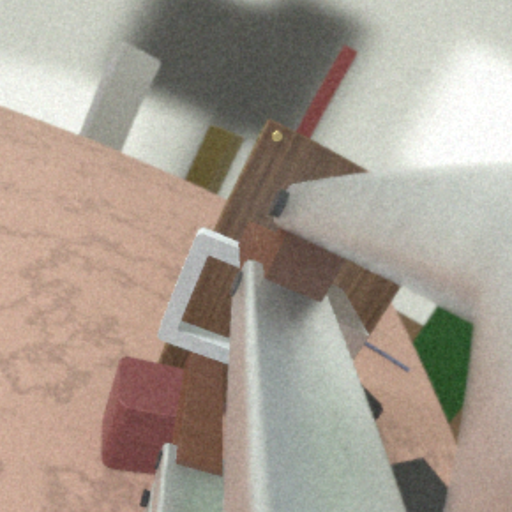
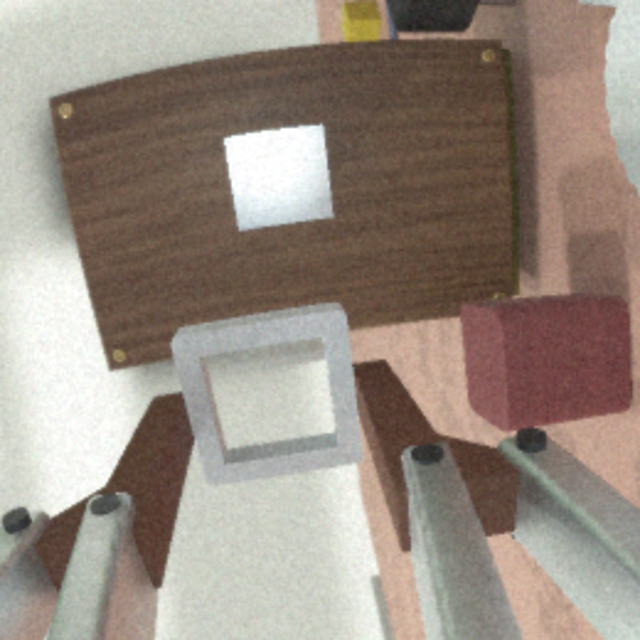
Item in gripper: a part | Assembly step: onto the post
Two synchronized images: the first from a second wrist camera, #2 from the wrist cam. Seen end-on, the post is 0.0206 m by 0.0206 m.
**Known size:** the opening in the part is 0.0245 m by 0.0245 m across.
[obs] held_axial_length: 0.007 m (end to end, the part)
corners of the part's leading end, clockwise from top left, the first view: [200, 225], [309, 272], [259, 364], [159, 327]

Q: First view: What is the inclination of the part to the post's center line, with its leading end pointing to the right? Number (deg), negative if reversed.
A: -1

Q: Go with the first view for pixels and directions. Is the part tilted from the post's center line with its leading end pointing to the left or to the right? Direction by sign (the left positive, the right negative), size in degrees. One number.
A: 1
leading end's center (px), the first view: [232, 300]
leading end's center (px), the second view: [271, 390]
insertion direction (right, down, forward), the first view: [-0.09, -0.48, 0.87]

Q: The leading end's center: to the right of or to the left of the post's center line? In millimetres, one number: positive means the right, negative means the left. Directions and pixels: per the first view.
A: -28.5
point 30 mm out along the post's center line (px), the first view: [350, 398]
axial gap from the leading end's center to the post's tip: 13.9 mm
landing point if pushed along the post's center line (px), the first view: [232, 283]
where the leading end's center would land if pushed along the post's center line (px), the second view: [270, 366]
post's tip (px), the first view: [331, 348]
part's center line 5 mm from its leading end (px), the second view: [271, 400]

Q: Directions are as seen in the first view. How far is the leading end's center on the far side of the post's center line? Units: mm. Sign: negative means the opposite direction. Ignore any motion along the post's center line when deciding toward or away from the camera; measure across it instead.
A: -33.1
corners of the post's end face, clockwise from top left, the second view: [224, 138], [322, 124], [333, 217], [238, 230]
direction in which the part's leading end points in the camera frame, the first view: [-0.12, -0.48, 0.87]
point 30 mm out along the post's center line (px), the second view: [284, 185]
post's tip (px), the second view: [279, 177]
